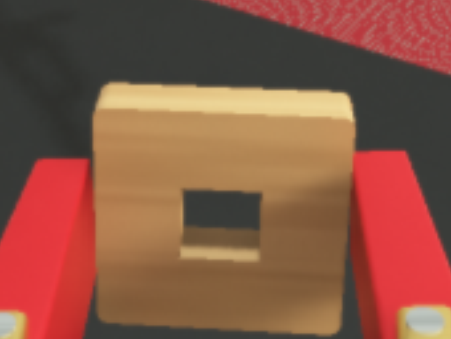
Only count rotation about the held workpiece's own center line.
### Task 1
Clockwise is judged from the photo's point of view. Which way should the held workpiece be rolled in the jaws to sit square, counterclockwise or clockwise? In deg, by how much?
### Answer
counterclockwise, 4 degrees

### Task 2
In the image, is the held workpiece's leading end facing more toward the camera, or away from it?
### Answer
away

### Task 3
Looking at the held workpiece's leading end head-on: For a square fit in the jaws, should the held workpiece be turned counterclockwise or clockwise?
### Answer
clockwise
